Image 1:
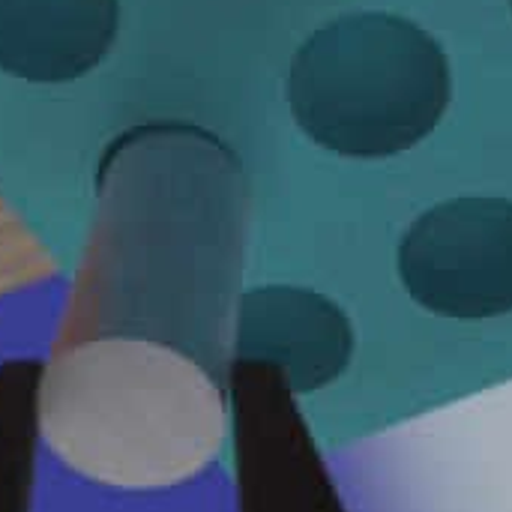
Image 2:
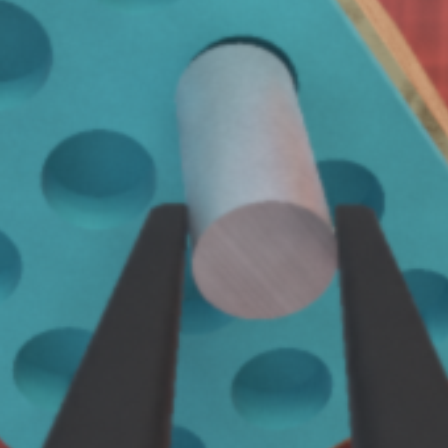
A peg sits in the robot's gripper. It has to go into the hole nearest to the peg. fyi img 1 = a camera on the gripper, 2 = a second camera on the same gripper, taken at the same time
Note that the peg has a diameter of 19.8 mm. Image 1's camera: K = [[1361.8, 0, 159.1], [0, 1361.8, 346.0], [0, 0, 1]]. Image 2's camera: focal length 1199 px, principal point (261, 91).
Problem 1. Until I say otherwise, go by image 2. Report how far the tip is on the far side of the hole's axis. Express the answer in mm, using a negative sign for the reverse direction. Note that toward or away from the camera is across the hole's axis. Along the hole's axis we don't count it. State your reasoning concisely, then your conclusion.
Image 2: tip at (235, 97), hole at (240, 89)
Image 1: tip at (176, 200), hole at (170, 187)
Let g be the gap along the axis, d the offset away from image 2's camera, and s the offset to the right in image 2
s ≈ -1.1 mm
In image 2 it looks 1.0 mm out along the axis: 0.45 g + 0.89 d + 0.01 s = 1.0
In image 1 it looks 1.4 mm out along the axis: 0.54 g - 0.78 d + 0.31 s = 1.4
Solving: g = 2.8 mm, d = -0.3 mm
=> -0.3
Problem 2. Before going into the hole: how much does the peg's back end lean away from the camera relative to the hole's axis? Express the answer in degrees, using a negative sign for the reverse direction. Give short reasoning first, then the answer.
If it were straight, the peg would be seen about 27° from end-on
It's seen about 30° from end-on
Its back end leans 30 - 27 = 3° farther from the camera, so its tip points closer to the camera
=> 3
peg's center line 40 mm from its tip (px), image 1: (136, 386)
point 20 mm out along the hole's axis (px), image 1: (151, 275)
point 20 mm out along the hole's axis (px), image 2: (253, 146)
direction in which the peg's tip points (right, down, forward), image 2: [-0.11, -0.49, 0.87]
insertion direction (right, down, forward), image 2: [-0.12, -0.44, 0.89]
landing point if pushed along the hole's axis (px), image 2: (233, 89)
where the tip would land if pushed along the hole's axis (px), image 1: (178, 188)
